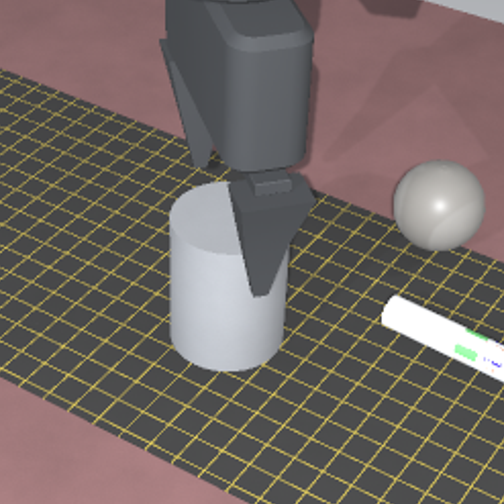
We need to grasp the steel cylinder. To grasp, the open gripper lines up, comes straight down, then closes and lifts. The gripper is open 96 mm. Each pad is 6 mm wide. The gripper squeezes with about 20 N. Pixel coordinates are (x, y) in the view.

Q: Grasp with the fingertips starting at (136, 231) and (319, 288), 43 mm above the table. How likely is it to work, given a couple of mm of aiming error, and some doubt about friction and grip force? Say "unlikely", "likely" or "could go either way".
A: likely
